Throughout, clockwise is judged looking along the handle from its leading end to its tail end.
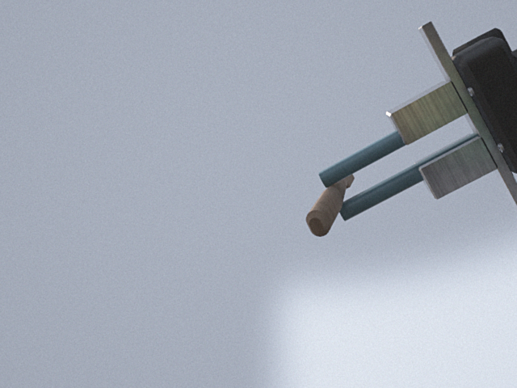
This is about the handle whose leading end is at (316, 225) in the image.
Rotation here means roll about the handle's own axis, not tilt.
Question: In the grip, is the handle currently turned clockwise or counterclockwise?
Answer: clockwise
